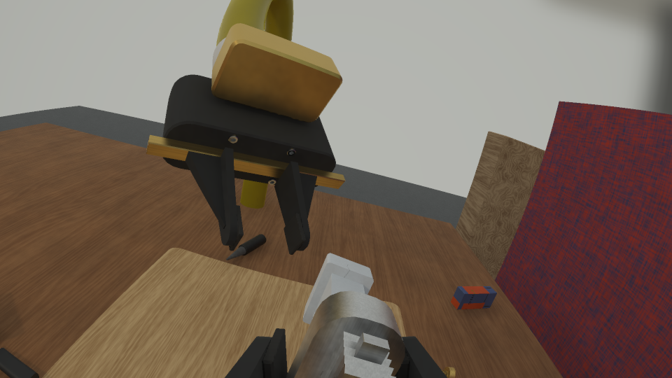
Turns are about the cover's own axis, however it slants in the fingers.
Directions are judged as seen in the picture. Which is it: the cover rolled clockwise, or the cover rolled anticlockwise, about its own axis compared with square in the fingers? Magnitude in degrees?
clockwise, 22.2°
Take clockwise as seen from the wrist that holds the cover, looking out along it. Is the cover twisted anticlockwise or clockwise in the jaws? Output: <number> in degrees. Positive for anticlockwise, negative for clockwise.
-22.2
